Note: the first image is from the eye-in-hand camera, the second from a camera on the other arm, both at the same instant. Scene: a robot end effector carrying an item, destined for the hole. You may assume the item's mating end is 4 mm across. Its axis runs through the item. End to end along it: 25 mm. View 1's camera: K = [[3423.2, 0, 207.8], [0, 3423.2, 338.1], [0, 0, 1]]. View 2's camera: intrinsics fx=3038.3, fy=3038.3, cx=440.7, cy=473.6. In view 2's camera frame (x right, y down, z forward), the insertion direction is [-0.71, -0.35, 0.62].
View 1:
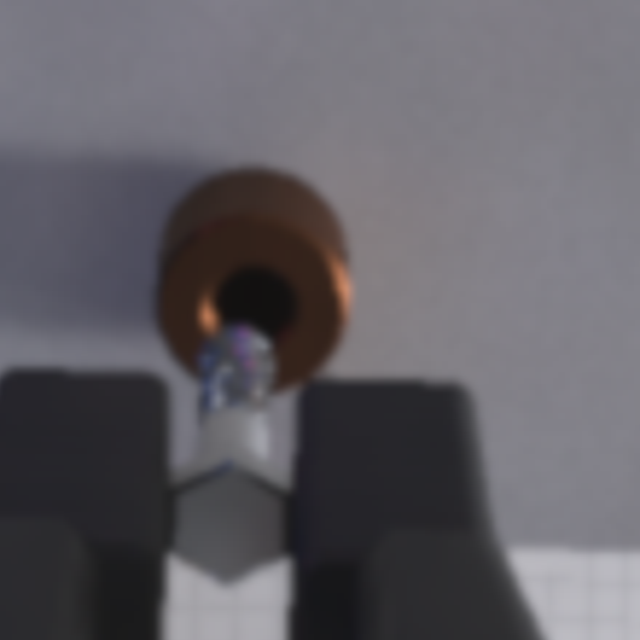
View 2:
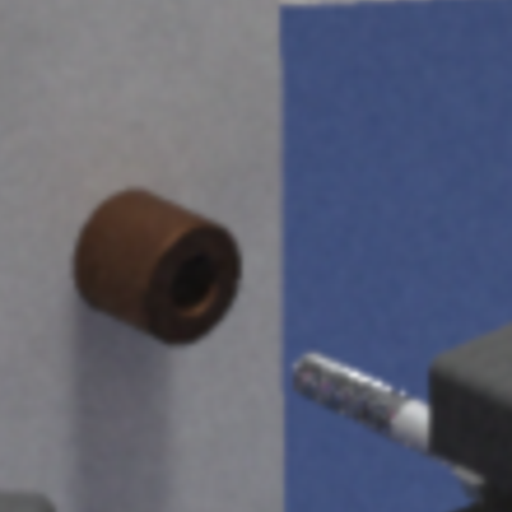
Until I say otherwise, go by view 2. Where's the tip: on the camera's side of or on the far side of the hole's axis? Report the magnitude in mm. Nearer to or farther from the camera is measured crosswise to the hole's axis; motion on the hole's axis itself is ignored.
camera's side, 2.3 mm
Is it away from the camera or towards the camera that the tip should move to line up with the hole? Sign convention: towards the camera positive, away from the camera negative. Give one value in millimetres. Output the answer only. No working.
-2.3
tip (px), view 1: [235, 358]
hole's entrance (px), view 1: [251, 308]
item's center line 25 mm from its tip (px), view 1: [229, 524]
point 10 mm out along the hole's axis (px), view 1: [250, 362]
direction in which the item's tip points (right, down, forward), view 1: [0.02, -0.33, 0.94]
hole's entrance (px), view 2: [195, 285]
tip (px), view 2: [306, 373]
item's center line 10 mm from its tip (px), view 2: [383, 410]
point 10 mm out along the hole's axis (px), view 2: [266, 319]
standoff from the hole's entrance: 19.4 mm
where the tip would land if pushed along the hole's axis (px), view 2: [166, 304]
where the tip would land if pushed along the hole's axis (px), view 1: [239, 254]
